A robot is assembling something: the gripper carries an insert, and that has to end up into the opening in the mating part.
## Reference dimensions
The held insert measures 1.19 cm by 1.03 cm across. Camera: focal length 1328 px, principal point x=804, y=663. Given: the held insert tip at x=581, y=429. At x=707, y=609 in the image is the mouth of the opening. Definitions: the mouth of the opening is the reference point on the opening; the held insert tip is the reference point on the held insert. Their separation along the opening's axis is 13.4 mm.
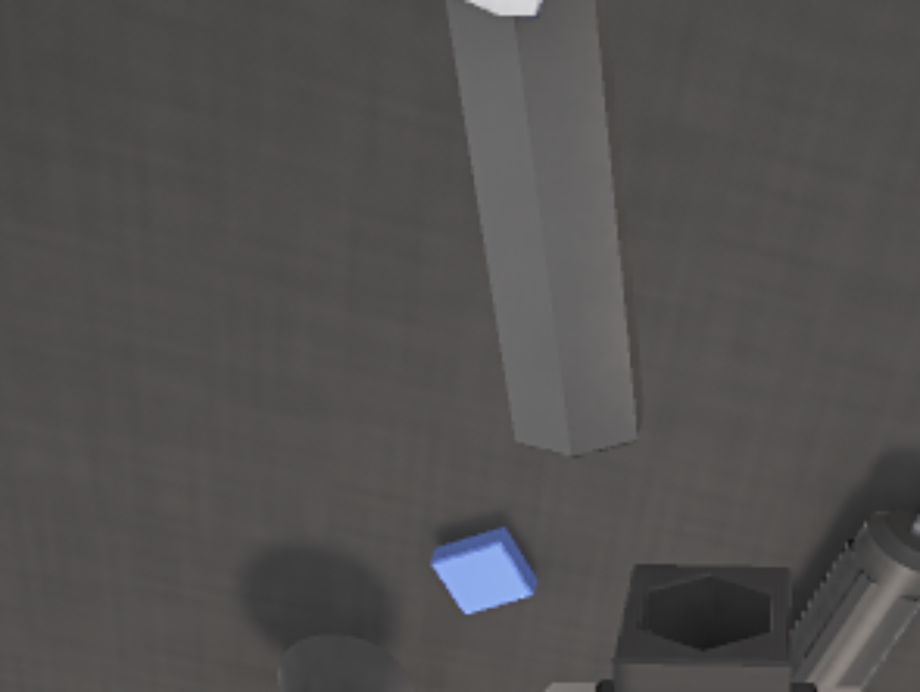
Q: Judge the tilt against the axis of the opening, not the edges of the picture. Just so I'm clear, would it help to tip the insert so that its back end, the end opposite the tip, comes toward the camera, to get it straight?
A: No
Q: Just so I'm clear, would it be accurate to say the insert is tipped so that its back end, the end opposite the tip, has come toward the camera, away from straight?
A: Yes
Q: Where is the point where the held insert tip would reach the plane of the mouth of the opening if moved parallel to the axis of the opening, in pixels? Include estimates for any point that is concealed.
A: x=591, y=566
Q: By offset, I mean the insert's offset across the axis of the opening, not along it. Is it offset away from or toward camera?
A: Away
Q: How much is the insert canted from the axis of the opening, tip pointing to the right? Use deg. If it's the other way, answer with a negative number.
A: 3
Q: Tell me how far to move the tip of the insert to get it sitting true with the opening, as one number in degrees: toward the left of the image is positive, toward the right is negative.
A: 3°
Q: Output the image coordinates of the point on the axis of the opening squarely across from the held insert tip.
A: x=704, y=468
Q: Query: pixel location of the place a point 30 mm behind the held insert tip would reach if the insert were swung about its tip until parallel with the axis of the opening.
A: x=554, y=49
